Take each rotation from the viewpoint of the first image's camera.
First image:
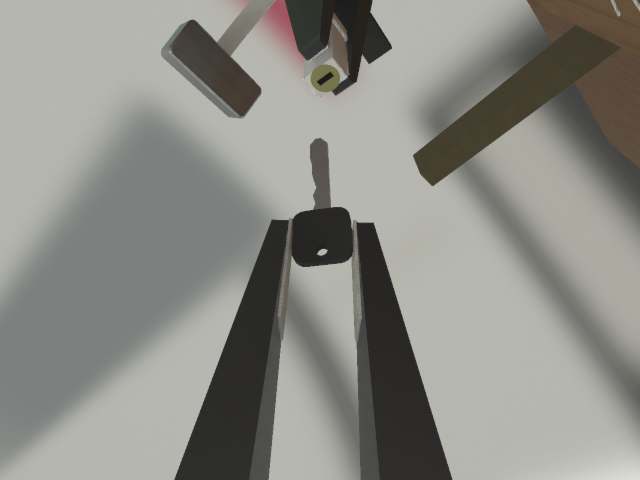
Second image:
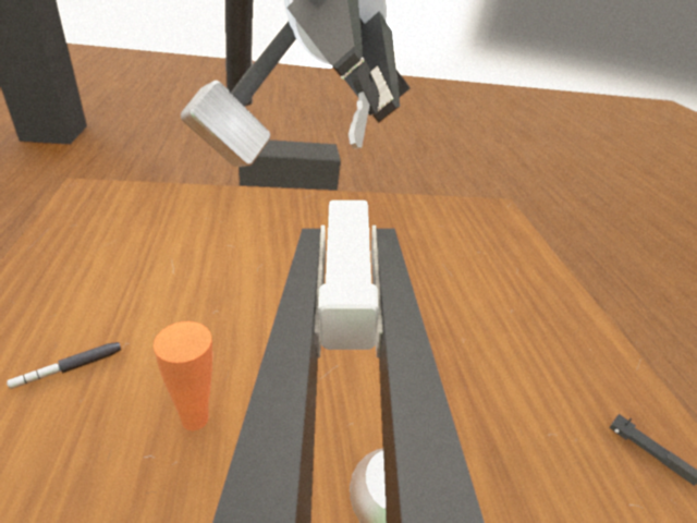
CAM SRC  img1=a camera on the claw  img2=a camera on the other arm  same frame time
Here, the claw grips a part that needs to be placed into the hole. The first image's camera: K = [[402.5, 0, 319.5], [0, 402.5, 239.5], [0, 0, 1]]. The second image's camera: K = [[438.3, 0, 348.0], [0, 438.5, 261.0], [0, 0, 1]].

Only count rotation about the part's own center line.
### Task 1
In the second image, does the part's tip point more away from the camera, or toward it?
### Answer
Toward
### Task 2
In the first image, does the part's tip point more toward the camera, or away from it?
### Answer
Away
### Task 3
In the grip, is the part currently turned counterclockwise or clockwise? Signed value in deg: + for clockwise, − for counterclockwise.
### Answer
-12
